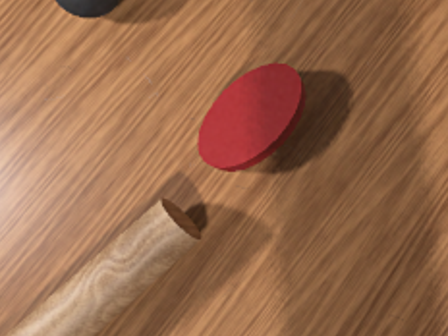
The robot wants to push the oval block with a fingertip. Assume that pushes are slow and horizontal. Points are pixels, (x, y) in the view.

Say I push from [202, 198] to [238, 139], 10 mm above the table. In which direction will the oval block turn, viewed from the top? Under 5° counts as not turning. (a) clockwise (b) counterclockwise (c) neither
c
